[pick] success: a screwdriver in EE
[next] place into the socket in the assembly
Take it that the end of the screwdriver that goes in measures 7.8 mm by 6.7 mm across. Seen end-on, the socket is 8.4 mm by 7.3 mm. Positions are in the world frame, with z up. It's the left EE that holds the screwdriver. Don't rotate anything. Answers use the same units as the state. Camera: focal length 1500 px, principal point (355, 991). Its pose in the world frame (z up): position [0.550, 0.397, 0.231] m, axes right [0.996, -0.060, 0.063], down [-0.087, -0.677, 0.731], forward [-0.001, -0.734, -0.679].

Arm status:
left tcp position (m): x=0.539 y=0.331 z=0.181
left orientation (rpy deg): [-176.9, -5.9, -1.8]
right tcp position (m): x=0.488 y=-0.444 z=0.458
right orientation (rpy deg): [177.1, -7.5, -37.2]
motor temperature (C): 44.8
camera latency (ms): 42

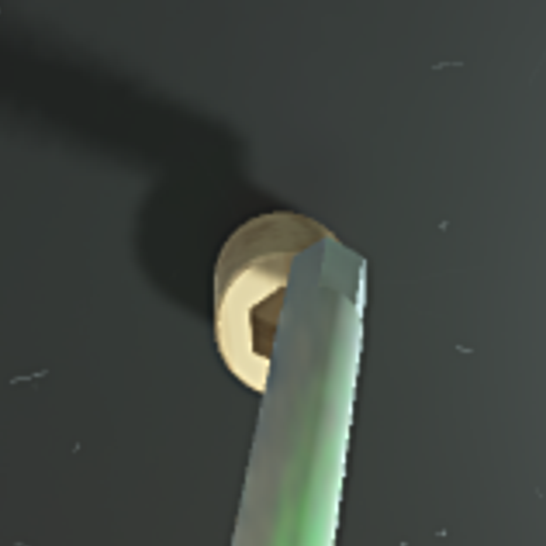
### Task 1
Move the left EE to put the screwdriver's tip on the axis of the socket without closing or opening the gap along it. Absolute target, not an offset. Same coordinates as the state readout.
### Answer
x=0.534 y=0.325 z=0.181

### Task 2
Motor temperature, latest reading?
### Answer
44.8 C
